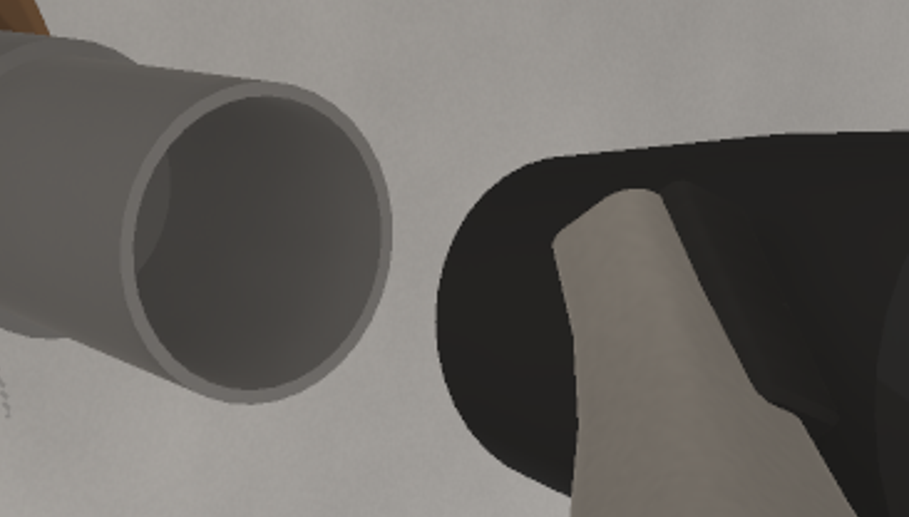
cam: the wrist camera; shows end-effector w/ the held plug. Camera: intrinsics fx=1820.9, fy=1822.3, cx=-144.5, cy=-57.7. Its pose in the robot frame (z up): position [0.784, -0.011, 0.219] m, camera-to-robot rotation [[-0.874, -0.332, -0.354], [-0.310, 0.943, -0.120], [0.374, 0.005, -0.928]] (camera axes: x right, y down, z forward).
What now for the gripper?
Tilt the held plug's rear end 4° toward the bottom of the picture and 4° further from the camera, pivoting on its leading end. Shift the held plug 1 mm toward the bottom of the picture and 4 mm further from the camera. Then guide it straight in.
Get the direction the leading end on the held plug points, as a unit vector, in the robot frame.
[-0.08, 0.06, -1.00]
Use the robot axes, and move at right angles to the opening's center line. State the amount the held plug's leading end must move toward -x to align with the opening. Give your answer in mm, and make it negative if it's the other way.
4
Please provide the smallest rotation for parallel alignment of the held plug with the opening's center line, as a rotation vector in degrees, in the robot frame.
[-3, -4, 0]
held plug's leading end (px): (572, 319)
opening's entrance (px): (261, 242)
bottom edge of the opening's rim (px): (226, 387)
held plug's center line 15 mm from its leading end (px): (732, 346)
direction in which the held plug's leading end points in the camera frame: [-0.32, 0.07, 0.94]
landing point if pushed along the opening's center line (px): (226, 226)
